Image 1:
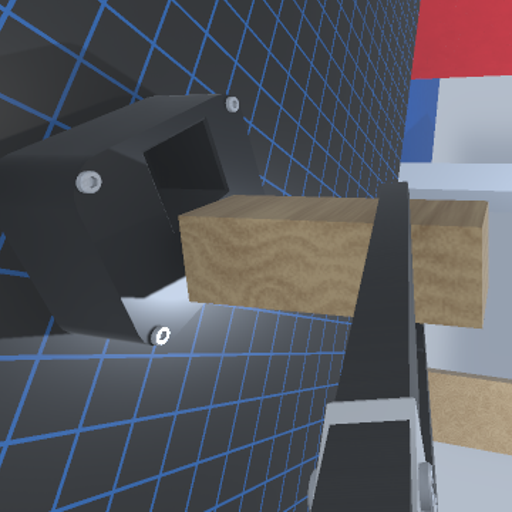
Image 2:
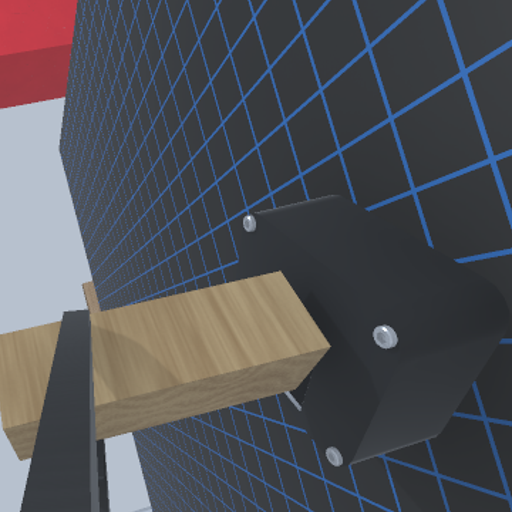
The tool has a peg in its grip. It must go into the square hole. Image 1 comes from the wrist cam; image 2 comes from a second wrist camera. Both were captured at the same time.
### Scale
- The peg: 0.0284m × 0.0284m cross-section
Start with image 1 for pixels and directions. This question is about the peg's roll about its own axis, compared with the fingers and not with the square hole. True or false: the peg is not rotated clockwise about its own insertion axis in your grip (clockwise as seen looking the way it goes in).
False
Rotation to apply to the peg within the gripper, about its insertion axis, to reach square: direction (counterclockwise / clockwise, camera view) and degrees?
counterclockwise, 22°
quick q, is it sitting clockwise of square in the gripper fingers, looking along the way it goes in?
yes
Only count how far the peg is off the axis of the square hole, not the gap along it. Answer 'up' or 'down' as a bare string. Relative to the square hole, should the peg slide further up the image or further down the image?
up
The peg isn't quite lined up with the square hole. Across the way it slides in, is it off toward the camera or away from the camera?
away
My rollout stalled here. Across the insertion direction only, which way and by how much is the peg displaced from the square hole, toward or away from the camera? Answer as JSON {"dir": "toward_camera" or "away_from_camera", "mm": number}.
{"dir": "away_from_camera", "mm": 4.3}
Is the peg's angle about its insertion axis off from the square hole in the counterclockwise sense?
No.
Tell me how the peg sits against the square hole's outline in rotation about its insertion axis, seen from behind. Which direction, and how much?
Clockwise, 16 degrees
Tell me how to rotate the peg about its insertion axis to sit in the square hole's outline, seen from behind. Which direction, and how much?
Counterclockwise, 16 degrees
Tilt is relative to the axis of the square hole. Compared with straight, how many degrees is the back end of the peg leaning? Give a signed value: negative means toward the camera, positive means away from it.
+2°
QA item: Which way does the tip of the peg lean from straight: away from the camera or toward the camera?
The tip leans 2° toward the camera.
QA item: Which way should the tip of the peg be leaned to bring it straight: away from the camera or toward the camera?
The tip should be leaned 2° away from the camera.
